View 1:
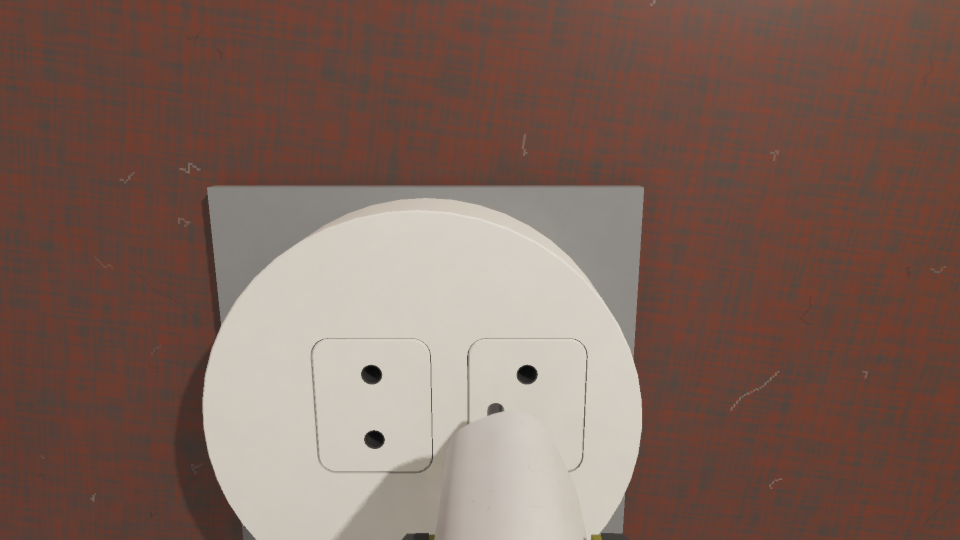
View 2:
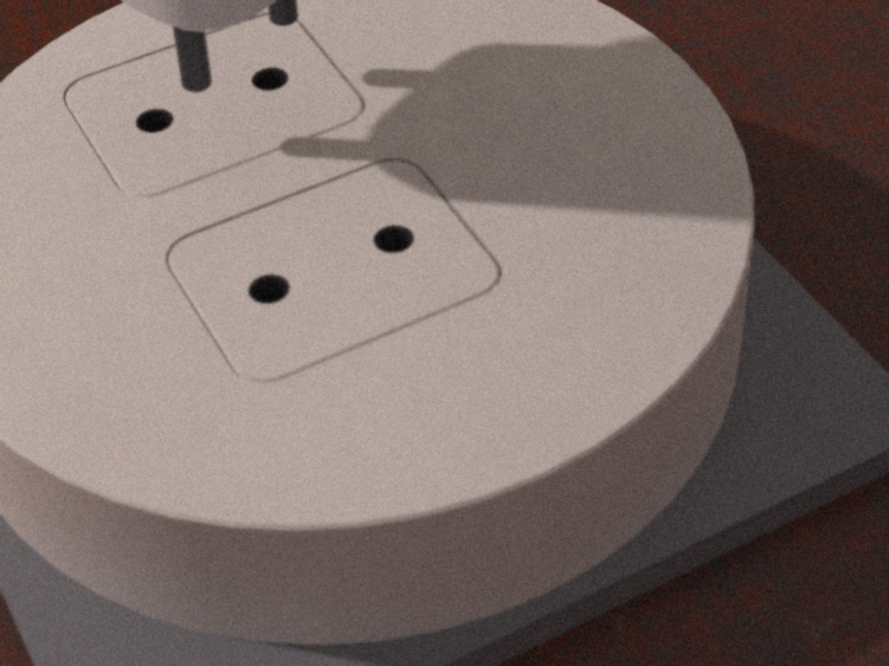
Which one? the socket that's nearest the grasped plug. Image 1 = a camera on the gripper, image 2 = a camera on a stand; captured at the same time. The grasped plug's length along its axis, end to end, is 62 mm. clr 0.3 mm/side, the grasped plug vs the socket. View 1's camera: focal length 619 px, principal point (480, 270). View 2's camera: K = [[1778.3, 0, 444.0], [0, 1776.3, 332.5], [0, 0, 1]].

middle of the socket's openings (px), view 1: (526, 407)
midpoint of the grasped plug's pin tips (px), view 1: (510, 441)
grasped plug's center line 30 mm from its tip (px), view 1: (514, 516)
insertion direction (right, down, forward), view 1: [0.00, -0.23, 0.97]
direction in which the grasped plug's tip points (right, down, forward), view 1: [0.02, -0.26, 0.97]
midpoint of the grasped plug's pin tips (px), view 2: (241, 51)
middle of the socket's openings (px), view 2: (212, 99)
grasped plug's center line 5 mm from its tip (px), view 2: (238, 24)
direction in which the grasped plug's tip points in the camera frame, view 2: [0.01, 0.68, 0.73]
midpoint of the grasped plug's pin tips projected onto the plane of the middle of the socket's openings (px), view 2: (250, 107)
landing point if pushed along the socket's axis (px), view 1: (509, 421)
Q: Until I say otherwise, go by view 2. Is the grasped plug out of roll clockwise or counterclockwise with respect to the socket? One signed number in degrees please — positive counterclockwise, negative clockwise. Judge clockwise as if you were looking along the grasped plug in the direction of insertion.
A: 24
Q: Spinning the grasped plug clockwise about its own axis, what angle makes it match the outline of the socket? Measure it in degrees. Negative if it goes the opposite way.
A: 24
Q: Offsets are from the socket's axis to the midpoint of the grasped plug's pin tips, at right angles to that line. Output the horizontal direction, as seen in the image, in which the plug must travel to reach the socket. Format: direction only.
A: left
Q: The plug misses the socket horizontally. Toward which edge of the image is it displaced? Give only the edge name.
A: right
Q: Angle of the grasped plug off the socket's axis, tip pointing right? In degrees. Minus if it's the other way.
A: -2
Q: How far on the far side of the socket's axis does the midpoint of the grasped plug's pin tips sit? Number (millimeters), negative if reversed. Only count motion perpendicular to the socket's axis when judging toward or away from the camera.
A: -3.2
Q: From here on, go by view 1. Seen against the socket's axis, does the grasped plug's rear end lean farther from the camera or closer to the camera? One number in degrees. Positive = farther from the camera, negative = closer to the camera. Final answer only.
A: 1
